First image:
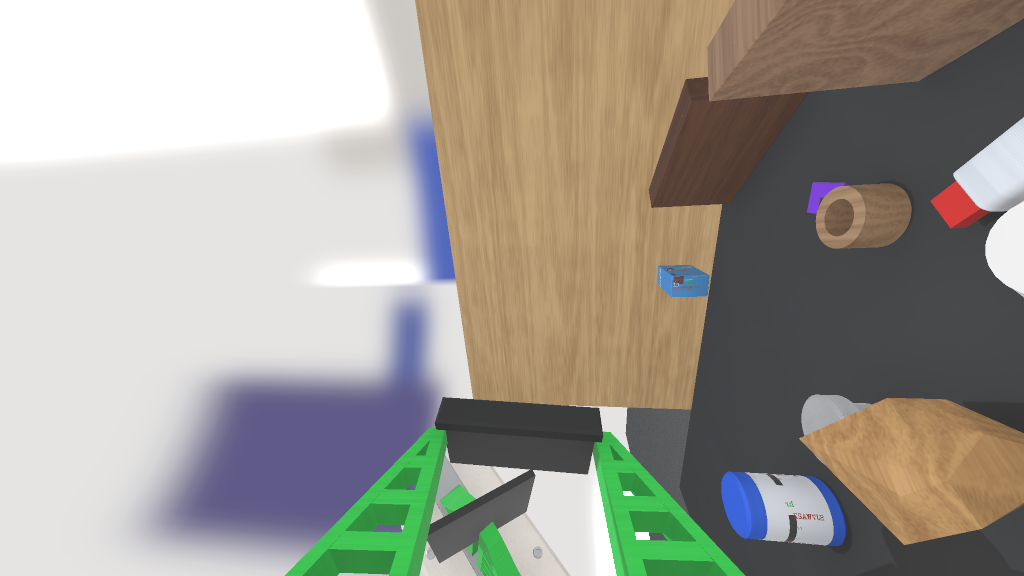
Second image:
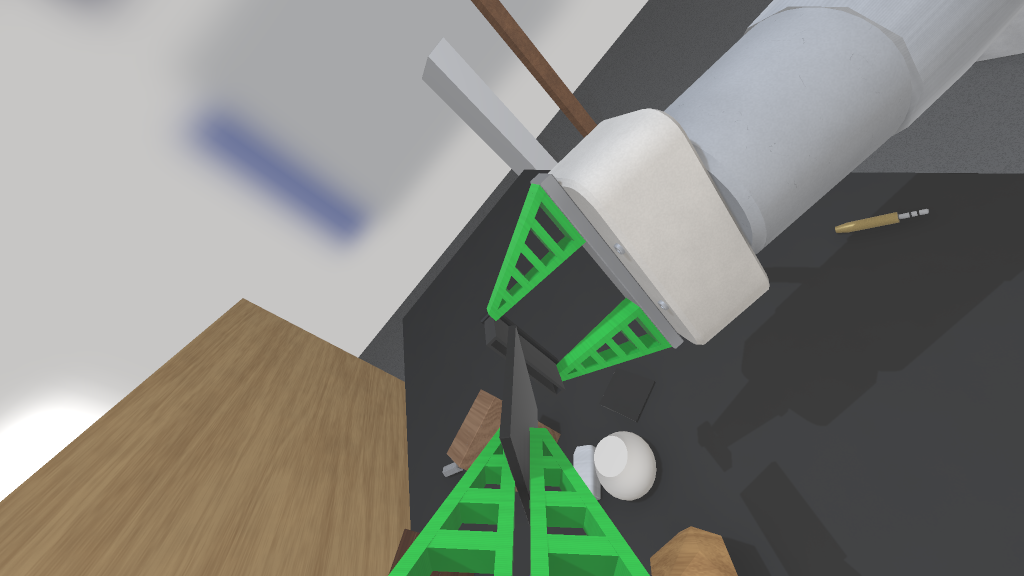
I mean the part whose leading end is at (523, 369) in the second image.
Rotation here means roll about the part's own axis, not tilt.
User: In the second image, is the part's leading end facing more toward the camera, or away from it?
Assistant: Away
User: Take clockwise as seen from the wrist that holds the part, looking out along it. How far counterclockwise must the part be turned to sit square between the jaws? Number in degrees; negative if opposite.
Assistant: -12
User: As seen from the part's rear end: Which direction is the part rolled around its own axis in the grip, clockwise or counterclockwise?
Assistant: Counterclockwise
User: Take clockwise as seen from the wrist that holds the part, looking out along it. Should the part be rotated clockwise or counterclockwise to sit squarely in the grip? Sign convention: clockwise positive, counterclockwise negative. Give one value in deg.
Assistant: 12
